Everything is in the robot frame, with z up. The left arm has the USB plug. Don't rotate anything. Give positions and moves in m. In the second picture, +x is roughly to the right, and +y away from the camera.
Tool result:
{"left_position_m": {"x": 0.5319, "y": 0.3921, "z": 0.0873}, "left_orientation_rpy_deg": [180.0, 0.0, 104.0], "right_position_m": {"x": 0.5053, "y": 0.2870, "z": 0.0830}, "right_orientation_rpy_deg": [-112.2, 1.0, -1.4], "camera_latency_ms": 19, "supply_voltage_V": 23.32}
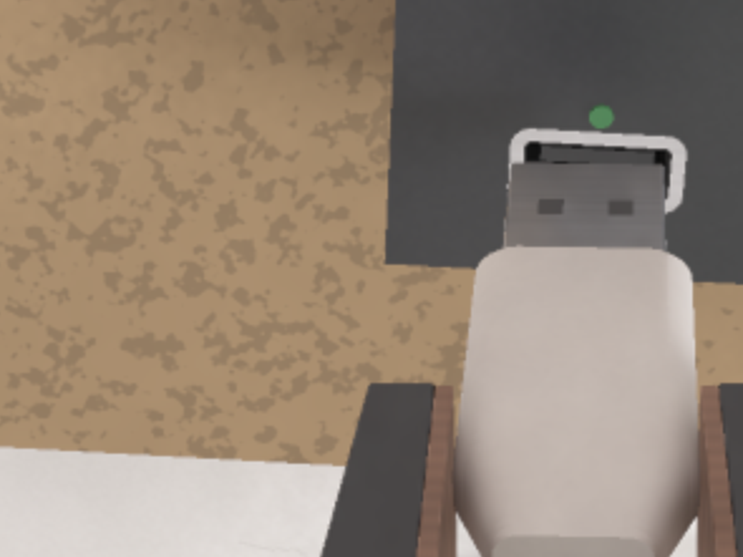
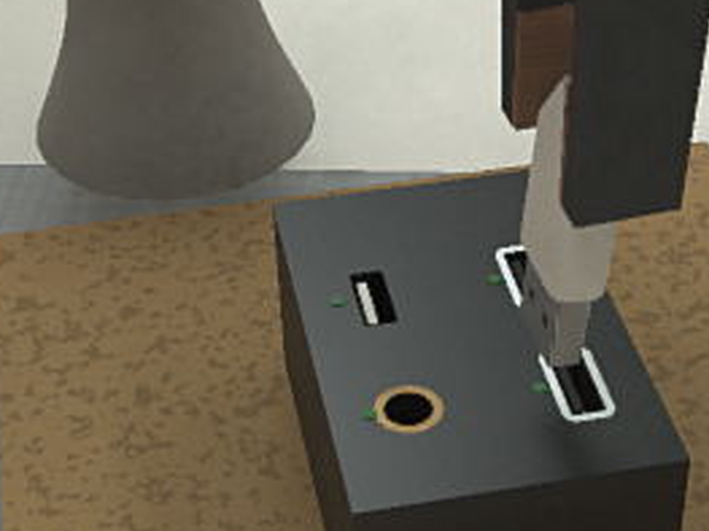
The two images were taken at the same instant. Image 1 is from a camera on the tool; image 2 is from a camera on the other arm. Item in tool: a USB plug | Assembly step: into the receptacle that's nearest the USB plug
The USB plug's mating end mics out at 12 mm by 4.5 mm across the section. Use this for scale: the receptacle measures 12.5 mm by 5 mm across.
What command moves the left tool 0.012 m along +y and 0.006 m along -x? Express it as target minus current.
{"x": -0.0060, "y": 0.0120, "z": 0.0000}

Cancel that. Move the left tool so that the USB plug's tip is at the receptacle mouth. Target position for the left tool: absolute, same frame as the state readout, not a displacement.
{"x": 0.5364, "y": 0.3941, "z": 0.0772}
